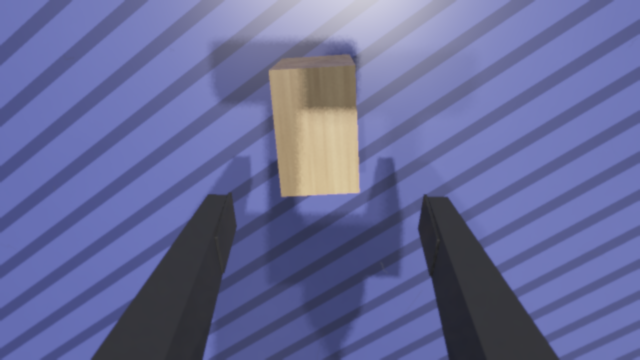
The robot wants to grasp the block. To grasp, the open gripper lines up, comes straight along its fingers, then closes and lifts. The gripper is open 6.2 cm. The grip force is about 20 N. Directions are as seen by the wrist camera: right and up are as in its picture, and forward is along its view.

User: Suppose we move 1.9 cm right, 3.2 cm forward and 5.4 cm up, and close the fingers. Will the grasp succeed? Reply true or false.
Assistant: false

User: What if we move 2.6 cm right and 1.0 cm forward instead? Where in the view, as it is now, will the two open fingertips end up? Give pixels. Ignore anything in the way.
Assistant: (313, 207) and (487, 209)

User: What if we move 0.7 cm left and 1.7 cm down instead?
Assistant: (212, 259) and (398, 262)

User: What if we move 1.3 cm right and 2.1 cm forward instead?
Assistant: (278, 205) and (440, 207)

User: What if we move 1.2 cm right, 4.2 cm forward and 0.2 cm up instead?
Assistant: (282, 198) and (426, 200)
